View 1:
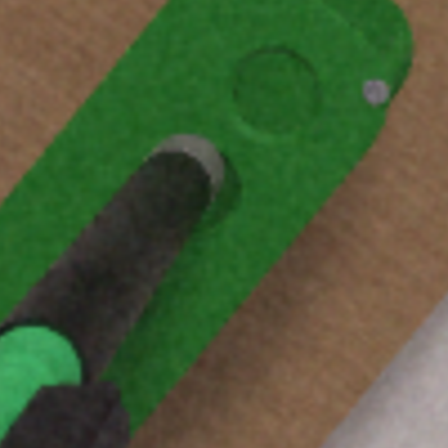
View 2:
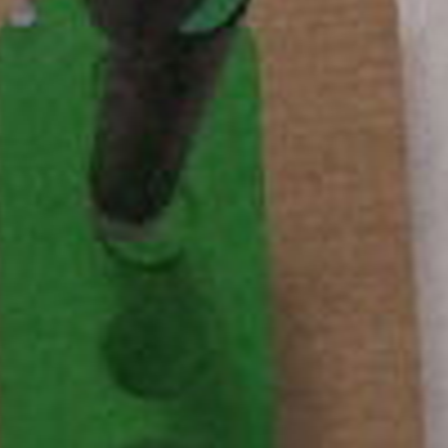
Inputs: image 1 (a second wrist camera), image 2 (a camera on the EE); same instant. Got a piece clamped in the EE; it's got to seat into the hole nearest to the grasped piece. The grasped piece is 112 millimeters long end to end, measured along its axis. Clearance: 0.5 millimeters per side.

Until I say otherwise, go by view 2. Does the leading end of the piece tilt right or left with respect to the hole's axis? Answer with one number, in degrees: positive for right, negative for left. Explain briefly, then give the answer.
Leading end at (125, 202)
50 mm back along its center line: (156, 92)
If it were straight, that would be at (141, 107)
The difference has a component of 15.3 px right
At about 8.25 px/mm, that's 15.3 / 8.25 = 1.9 mm
Its rear end leans asin(1.9 / 50) = 2° that way, so its leading end points left
=> -2

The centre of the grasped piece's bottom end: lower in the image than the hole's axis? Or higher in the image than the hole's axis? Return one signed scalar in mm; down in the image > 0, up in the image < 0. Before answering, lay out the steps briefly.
Leading end at (125, 202), hole at (146, 218)
Gap along the axis ≈ 0.8 mm
Pushed straight in, it lands at (125, 203)
Its miss has a component of 14.4 px up in the image
Scale that way ≈ 6.22 px/mm
Offset = 14.4 / 6.22 = 2.3 mm
=> -2.3

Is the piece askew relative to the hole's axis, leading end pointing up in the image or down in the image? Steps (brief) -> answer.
Leading end at (125, 202)
50 mm back along its center line: (156, 92)
If it were straight, that would be at (141, 107)
The difference has a component of 14.9 px up in the image
At about 7.92 px/mm, that's 14.9 / 7.92 = 1.9 mm
Its rear end leans asin(1.9 / 50) = 2° that way, so its leading end points down in the image
=> Down

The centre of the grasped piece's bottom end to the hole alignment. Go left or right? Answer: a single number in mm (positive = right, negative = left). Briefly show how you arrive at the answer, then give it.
Leading end at (125, 202), hole at (146, 218)
Gap along the axis ≈ 0.8 mm
Pushed straight in, it lands at (125, 203)
Its miss has a component of 21.0 px left
Scale that way ≈ 6.39 px/mm
Offset = 21.0 / 6.39 = 3.3 mm
=> 3.3
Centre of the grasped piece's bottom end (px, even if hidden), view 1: (186, 170)
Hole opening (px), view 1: (193, 192)
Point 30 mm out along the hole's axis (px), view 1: (141, 252)
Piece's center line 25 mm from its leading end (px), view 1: (151, 216)
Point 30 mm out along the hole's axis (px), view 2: (158, 168)
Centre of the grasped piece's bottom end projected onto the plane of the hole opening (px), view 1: (187, 169)
